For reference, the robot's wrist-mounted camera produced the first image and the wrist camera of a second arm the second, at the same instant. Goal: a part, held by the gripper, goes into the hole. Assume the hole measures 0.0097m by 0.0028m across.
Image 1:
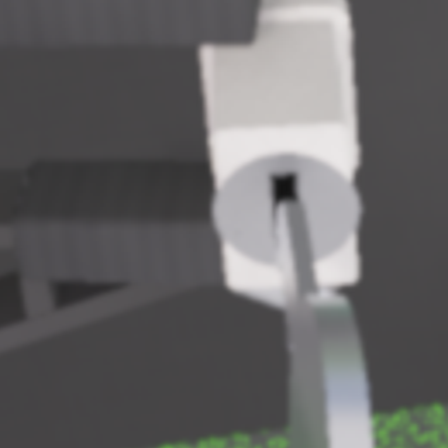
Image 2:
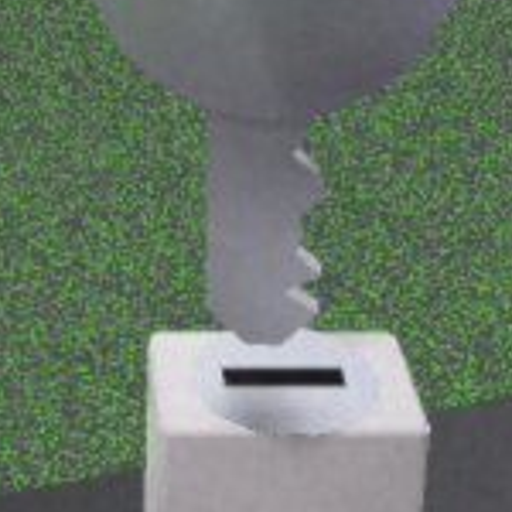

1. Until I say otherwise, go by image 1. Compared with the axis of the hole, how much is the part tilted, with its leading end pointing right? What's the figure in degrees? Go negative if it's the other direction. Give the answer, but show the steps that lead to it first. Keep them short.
Leading end at (287, 219)
20 mm back along its center line: (309, 359)
If it were straight, that would be at (296, 363)
The difference has a component of 13.4 px right
At about 11.21 px/mm, that's 13.4 / 11.21 = 1.2 mm
Its back end leans asin(1.2 / 20) = 3° that way, so its leading end points left
Answer: -3
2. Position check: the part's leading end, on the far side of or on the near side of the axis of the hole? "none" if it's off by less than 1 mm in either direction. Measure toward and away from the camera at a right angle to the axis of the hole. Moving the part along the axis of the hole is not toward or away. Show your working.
Image 1: leading end at (287, 219), hole at (286, 211)
Image 2: leading end at (263, 338), hole at (283, 378)
Let g be the gap along the axis, d the offset away from image 1's camera, and s the offset to the right in image 1
s ≈ 0.1 mm
In image 1 it looks 0.8 mm out along the axis: 0.63 g + 0.78 d = 0.8
In image 2 it looks -1.8 mm across the axis (right is positive): 0.99 d - 0.16 s = -1.8
Solving: g = 3.5 mm, d = -1.8 mm
Answer: near side
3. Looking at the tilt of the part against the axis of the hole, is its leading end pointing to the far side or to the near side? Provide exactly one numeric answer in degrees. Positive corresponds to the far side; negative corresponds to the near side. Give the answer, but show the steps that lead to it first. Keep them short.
If it were straight, the part would be seen about 39° from end-on
It's seen about 38° from end-on
Its back end leans 39 - 38 = 1° to the near side, so its leading end points to the far side
Answer: 1
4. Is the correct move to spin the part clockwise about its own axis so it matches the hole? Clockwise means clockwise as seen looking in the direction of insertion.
no
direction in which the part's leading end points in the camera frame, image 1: [0.00, -0.41, 0.91]
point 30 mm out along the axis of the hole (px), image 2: (304, 28)
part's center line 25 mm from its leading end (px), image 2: (268, 38)
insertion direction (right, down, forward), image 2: [0.00, 0.94, 0.33]
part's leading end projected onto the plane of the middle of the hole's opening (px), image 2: (260, 377)
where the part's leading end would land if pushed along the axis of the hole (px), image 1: (286, 197)
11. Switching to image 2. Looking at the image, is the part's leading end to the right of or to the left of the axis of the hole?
left
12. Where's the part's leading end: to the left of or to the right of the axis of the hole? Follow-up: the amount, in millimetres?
left, 1.8 mm
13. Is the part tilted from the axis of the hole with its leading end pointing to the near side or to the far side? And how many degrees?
near side, 3°
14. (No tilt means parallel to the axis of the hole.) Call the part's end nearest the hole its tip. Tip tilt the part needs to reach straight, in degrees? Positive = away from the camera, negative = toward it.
+3°
